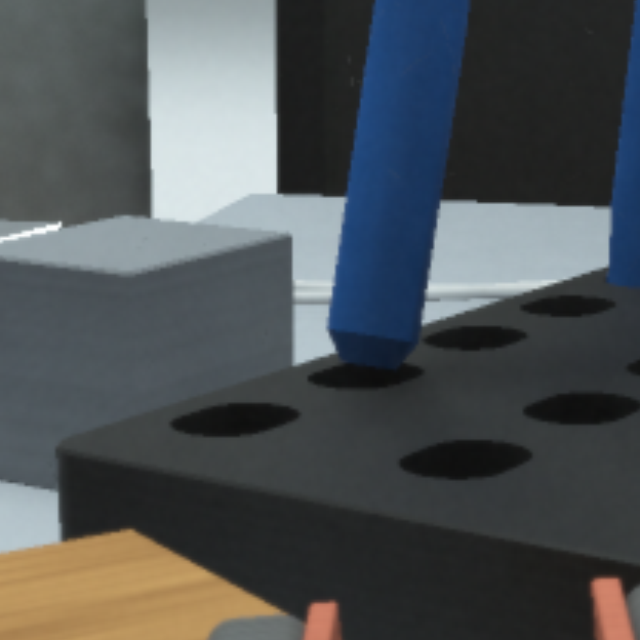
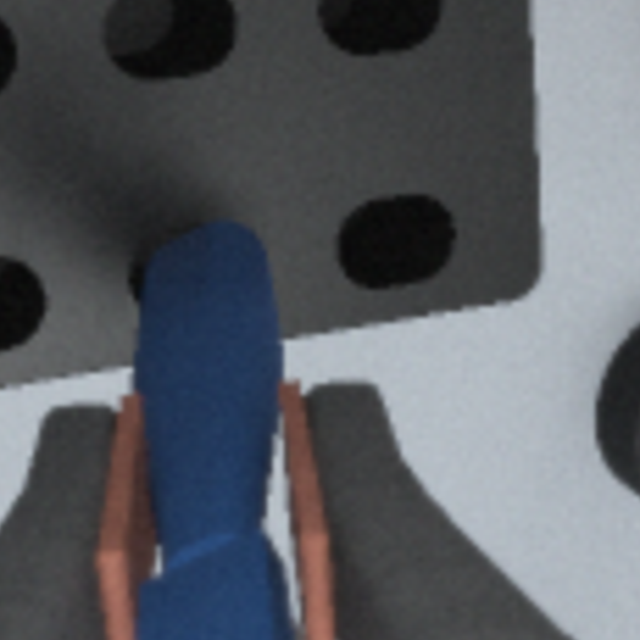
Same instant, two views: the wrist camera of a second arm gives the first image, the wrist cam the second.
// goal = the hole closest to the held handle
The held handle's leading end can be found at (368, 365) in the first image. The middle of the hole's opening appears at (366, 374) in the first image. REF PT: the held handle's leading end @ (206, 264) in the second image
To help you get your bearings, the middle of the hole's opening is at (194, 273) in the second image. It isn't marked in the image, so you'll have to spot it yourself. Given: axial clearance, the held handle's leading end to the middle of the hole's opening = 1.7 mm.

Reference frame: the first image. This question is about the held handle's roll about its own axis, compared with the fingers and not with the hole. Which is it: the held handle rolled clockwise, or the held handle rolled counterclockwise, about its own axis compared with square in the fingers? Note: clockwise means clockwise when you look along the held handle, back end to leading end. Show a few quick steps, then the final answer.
Across its leading end, its midline runs from (343, 362) to (394, 369)
Square in the fingers, that would run from (347, 362) to (390, 369)
So it's rolled about 22° counterclockwise
Answer: Counterclockwise
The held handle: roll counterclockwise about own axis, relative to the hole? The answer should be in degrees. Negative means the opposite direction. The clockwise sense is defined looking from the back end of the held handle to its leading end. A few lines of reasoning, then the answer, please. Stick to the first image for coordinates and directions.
Across its leading end, its midline runs from (343, 362) to (394, 369)
Matched to the hole, that would run from (347, 362) to (390, 369)
So it's rolled about 22° counterclockwise
Answer: 22
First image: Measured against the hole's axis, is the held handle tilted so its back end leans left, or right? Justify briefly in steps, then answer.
Leading end at (368, 365)
30 mm back along its center line: (402, 144)
If it were straight, that would be at (369, 141)
The difference has a component of 32.9 px right
At about 7.53 px/mm, that's 32.9 / 7.53 = 4.4 mm
Its back end leans asin(4.4 / 30) = 8° that way, so its leading end points left
Answer: Right
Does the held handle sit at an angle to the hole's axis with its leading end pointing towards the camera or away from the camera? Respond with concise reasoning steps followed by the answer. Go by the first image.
If it were straight, the held handle would be seen about 77° from end-on
It's seen about 90° from end-on
Its back end leans 90 - 77 = 13° away from the camera, so its leading end points towards the camera
Answer: Towards
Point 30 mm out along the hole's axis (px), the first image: (366, 153)
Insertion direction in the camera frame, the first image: [-0.01, 0.95, 0.32]
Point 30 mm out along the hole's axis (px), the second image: (259, 329)
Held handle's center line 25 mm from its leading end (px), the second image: (207, 316)
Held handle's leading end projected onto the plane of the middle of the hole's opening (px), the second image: (203, 262)
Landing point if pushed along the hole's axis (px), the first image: (368, 378)
